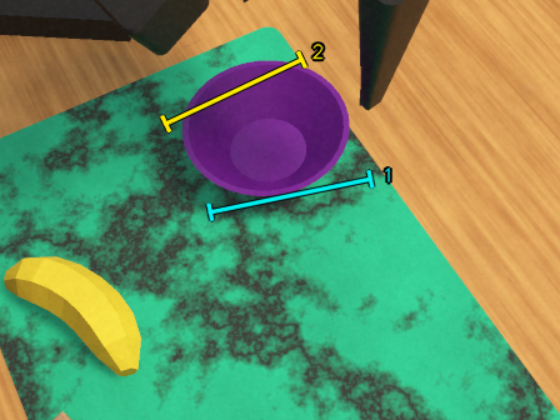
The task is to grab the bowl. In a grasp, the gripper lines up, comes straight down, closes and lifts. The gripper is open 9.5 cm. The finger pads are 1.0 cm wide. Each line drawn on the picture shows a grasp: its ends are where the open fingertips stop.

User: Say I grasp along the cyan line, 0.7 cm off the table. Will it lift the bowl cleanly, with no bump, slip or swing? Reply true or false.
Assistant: false
